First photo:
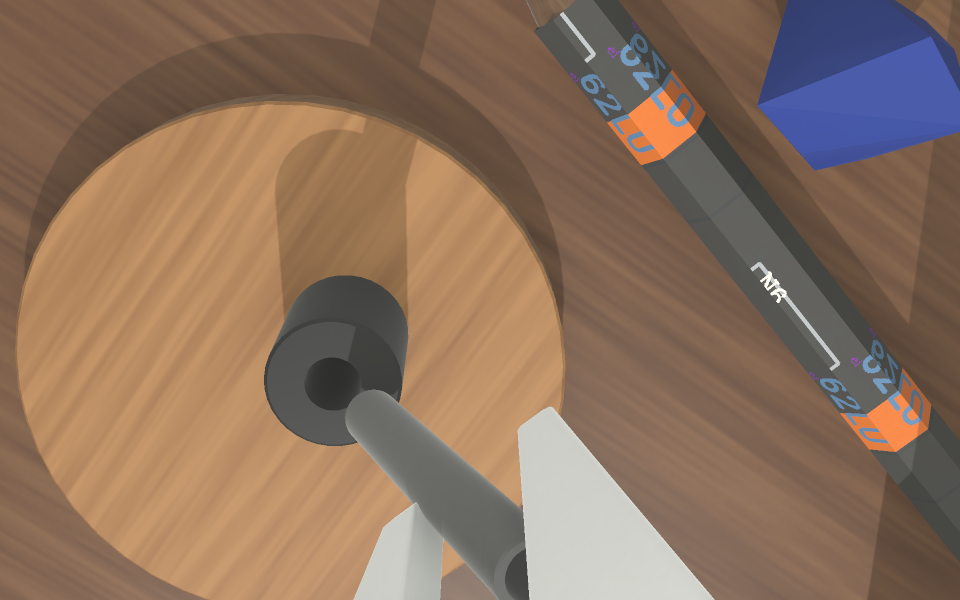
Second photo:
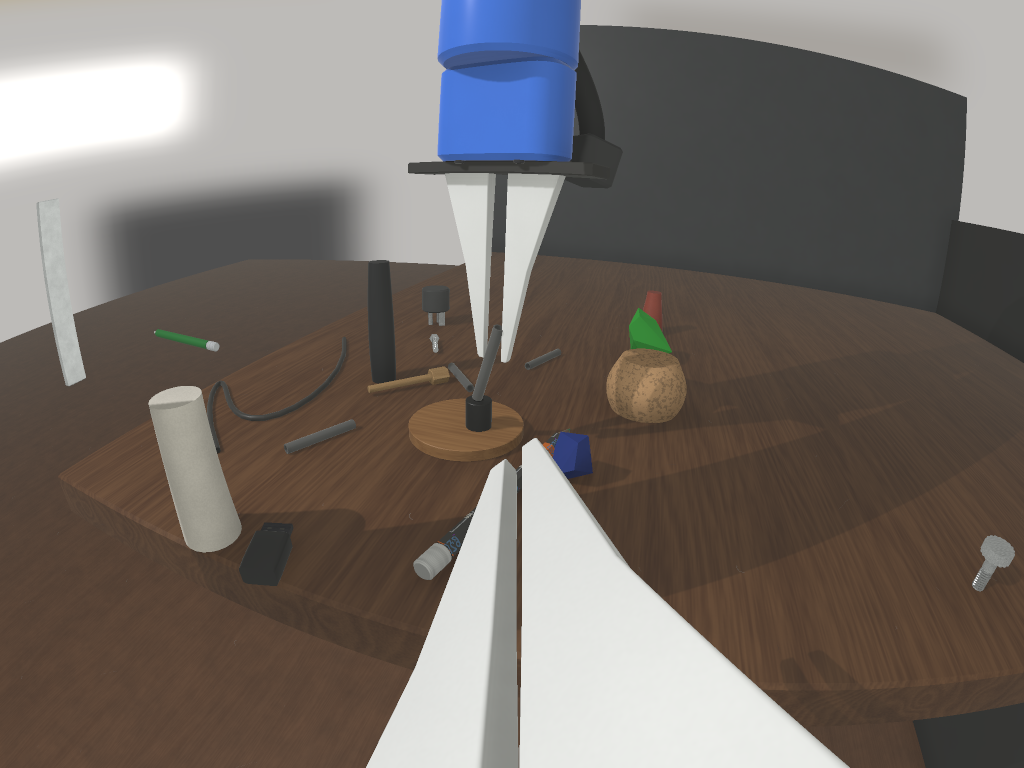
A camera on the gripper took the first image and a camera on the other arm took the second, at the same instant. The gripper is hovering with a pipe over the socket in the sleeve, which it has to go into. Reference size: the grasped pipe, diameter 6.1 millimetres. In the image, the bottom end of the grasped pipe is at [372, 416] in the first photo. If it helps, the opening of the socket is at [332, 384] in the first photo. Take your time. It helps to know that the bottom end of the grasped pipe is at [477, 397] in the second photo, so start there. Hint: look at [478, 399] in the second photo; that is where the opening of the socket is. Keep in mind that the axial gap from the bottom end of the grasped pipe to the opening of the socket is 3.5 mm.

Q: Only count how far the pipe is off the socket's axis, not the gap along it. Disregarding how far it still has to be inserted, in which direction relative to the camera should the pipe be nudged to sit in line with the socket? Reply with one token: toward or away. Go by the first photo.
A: toward

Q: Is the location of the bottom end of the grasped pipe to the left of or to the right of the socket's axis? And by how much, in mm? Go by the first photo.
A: Right, 5 mm

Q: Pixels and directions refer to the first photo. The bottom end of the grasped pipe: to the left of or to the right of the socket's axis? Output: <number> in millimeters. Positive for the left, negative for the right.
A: -5

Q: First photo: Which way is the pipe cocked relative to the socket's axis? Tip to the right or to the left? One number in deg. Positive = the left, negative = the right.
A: 15.6

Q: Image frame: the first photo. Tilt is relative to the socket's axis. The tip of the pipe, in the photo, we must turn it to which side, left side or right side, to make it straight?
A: right

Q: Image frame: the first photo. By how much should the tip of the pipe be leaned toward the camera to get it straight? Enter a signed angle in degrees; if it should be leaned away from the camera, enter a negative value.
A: 12.6°

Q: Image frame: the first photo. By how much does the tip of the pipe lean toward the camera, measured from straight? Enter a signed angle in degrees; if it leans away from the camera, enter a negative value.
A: -12.6°

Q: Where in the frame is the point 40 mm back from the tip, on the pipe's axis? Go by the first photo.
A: [493, 536]

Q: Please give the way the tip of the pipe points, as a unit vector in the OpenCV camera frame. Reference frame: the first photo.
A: [-0.33, -0.15, 0.93]

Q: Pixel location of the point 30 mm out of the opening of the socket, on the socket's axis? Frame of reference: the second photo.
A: [479, 351]

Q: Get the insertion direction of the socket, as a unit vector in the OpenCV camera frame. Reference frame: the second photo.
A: [-0.04, 0.93, 0.38]

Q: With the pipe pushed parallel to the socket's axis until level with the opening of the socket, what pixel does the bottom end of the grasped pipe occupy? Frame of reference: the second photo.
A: [477, 403]

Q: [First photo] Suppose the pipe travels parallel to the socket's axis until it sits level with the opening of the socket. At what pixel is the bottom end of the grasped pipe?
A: [374, 404]

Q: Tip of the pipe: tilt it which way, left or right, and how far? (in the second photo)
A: 13.2° to the right

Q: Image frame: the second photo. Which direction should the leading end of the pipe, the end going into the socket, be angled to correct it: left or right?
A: right

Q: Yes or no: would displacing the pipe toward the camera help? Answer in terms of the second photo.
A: No

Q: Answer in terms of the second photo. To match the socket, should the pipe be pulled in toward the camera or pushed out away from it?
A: Pushed out

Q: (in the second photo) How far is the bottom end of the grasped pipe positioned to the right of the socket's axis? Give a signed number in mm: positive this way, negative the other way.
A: -1
